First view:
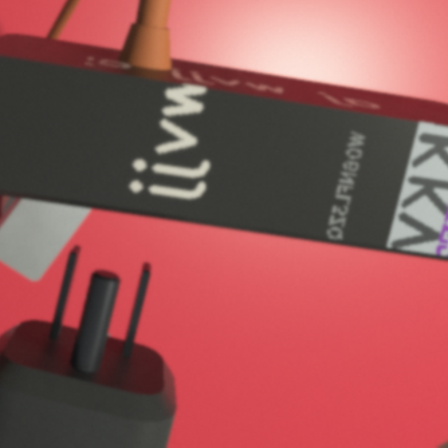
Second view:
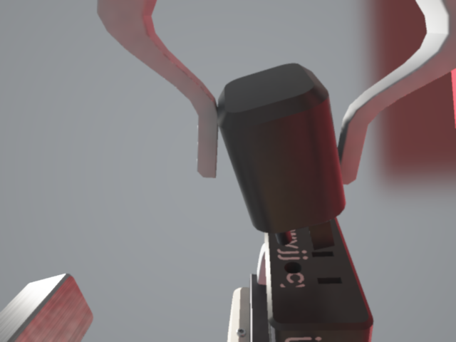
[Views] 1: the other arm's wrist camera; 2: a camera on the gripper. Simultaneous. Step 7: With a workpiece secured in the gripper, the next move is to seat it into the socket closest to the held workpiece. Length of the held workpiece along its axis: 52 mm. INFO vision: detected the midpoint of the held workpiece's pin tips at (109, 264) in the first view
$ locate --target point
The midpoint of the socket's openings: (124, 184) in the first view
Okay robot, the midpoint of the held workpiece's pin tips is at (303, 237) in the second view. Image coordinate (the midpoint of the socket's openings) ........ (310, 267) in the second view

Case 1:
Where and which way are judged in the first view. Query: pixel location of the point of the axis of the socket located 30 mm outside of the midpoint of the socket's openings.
(97, 346)
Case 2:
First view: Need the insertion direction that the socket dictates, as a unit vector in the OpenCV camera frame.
[0.16, -0.96, -0.22]
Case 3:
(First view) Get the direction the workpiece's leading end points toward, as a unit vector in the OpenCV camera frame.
[0.24, -0.97, -0.03]
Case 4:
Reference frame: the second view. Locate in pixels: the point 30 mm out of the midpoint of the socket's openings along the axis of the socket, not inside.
(310, 191)
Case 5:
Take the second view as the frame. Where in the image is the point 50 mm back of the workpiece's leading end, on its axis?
(266, 92)
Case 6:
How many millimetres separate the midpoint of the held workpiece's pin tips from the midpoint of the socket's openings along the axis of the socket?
13.3 mm
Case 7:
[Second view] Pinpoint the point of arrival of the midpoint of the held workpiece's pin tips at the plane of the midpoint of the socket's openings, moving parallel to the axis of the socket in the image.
(303, 268)
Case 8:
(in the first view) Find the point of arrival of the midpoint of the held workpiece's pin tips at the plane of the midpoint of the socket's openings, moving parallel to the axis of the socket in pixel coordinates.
(121, 188)
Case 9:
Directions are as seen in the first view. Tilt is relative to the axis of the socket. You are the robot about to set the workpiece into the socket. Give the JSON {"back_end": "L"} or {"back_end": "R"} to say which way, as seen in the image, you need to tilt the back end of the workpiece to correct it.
{"back_end": "R"}
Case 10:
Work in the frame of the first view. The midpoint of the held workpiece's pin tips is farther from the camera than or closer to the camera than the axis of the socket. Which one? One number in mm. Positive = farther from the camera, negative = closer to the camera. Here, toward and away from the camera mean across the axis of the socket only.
-2.5
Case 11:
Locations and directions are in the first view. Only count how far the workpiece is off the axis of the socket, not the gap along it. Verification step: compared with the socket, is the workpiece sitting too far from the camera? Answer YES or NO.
NO
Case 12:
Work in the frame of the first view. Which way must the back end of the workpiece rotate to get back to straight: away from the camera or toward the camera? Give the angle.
Away from the camera, 11°
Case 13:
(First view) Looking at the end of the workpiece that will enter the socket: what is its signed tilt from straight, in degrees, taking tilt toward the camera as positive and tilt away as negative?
-11°
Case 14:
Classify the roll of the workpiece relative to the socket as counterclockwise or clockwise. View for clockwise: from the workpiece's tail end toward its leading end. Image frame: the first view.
Counterclockwise
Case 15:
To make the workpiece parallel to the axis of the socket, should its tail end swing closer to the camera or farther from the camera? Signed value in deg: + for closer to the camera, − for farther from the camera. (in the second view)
-6
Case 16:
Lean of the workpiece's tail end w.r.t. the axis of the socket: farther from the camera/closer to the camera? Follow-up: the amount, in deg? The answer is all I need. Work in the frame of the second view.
Closer, 6°
